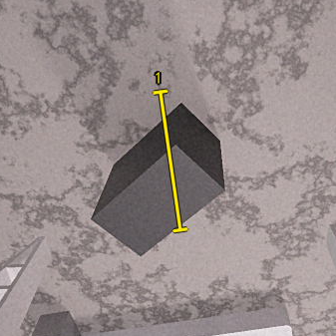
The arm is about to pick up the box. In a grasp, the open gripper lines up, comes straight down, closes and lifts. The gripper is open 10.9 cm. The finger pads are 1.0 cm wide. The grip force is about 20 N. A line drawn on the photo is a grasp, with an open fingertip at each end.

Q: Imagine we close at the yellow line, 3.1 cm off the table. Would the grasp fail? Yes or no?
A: No
